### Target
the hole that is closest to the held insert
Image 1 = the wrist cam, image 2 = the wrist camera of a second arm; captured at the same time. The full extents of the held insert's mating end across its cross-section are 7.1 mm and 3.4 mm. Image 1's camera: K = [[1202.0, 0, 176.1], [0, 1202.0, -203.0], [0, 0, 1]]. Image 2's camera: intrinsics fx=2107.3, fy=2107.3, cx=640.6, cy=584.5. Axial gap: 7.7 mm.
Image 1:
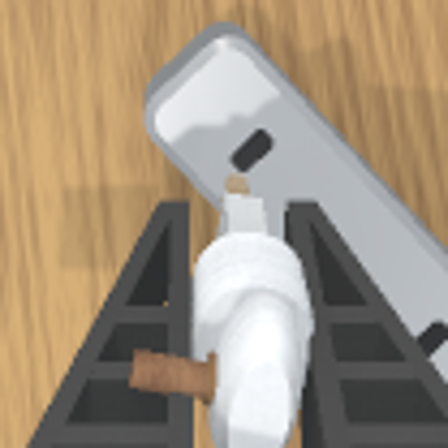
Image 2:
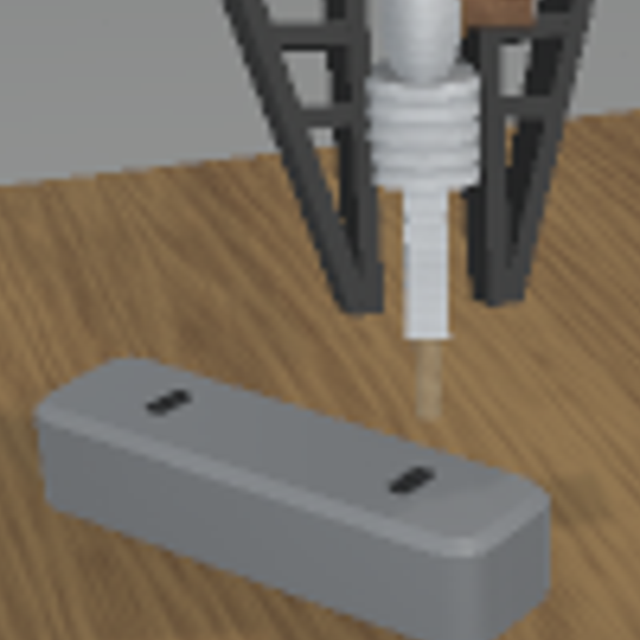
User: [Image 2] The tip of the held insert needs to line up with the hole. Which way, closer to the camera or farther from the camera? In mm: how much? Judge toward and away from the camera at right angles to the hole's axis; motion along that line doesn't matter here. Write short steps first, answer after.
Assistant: Image 2: tip at (428, 409), hole at (411, 480)
Image 1: tip at (233, 196), hole at (252, 151)
Let g be the gap along the axis, d the offset away from image 2's camera, and s the offset to the right in image 2
s ≈ 2.6 mm
In image 2 it looks 9.3 mm out along the axis: 0.88 g + 0.48 d = 9.3
In image 1 it looks 5.4 mm out along the axis: 0.28 g + 0.84 d - 0.46 s = 5.4
Solving: g = 7.7 mm, d = 5.3 mm
Answer: closer, 5.3 mm
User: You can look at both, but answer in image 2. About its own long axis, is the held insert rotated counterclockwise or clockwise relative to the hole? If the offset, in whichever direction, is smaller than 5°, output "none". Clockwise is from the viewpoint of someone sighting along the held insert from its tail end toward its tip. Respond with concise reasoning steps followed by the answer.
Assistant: Across its tip, its midline runs from (416, 409) to (441, 409)
Matched to the hole, that would run from (418, 406) to (439, 411)
So it's rolled about 37° counterclockwise
Answer: counterclockwise
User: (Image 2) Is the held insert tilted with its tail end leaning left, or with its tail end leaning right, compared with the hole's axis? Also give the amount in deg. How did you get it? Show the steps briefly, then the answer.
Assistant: Tip at (428, 409)
50 mm back along its center line: (420, 20)
If it were straight, that would be at (418, 30)
The difference has a component of 3.3 px right
At about 8.4 px/mm, that's 3.3 / 8.4 = 0.4 mm
Its tail end leans asin(0.4 / 50) = 0° that way
Answer: 0°
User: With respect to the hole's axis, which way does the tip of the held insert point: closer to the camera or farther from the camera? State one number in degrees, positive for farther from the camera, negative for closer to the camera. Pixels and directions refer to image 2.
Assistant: -6
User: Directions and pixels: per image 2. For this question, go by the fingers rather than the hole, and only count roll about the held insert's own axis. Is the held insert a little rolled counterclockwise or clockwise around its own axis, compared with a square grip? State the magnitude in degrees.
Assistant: clockwise, 10°
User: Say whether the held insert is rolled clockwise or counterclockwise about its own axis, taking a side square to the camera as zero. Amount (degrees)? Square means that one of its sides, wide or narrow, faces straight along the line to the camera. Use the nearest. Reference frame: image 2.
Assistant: Can't tell exactly from this view: probably between 40° clockwise and 14° counterclockwise. I'd look again from closer, or from another side.
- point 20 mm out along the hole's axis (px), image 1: (264, 189)
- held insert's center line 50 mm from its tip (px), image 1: (255, 383)
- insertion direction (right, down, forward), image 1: [-0.03, 0.02, 1.00]
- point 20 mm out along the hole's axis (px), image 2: (406, 340)
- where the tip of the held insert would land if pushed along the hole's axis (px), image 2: (430, 461)
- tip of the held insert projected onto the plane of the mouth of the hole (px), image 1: (230, 180)
